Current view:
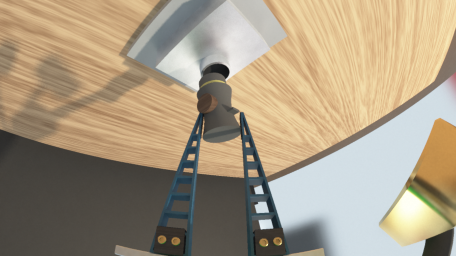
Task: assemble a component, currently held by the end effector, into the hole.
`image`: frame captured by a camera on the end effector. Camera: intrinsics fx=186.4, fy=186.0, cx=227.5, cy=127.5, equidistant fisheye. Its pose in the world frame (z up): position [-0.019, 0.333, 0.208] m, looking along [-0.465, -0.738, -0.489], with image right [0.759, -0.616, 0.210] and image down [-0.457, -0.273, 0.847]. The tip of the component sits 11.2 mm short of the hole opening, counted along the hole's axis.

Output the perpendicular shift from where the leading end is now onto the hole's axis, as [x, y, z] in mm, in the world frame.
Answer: [4.5, -4.9, 0.0]
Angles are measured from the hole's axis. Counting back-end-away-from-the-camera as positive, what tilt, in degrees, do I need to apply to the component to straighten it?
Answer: -4.7 degrees
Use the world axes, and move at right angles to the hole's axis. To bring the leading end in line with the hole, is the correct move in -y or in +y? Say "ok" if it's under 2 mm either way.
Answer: -y
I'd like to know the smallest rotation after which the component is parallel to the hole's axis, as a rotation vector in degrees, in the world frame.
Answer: [-3, 4, 0]
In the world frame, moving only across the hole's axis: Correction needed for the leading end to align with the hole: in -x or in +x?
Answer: +x
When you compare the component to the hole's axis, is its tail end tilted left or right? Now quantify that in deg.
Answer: Left, 1.5°
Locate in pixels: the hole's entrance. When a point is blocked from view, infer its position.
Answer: (216, 73)
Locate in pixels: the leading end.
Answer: (212, 81)
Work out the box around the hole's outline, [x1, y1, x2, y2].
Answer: [203, 63, 229, 83]
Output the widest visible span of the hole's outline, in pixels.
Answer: 27 px
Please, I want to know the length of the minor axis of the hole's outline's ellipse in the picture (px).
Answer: 19 px
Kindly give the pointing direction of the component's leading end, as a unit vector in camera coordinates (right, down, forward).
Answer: [-0.19, -0.89, 0.42]
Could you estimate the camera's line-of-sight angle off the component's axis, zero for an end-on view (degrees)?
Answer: 50.4°
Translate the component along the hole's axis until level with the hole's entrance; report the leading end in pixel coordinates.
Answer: (210, 74)
